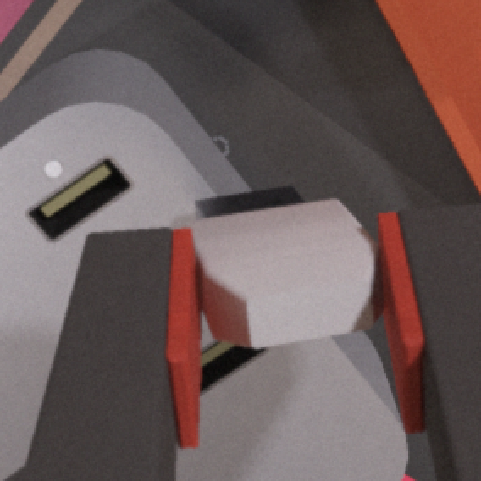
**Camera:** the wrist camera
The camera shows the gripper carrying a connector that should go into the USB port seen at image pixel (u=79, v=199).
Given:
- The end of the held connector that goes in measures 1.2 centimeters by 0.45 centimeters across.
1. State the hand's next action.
Tilt the connector's back end 6° to the left and 9° away from the viewer, pivoting on its tip. Twist it 30° anticlockwise, as seen from its back end. Shift the connector 19.8 mm to the left and 0.9 mm toward the viewer. Then guide it straight in.
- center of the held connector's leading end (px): [245, 210]
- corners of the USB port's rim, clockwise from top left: [27, 213], [108, 156], [132, 185], [51, 241]
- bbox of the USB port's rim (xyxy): [27, 156, 132, 241]
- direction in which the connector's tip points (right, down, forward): [-0.15, -0.18, 0.97]
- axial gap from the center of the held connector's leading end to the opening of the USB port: 4.0 mm
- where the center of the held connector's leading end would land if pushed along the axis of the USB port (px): [242, 195]
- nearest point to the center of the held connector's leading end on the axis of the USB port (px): [78, 213]
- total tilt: 11°
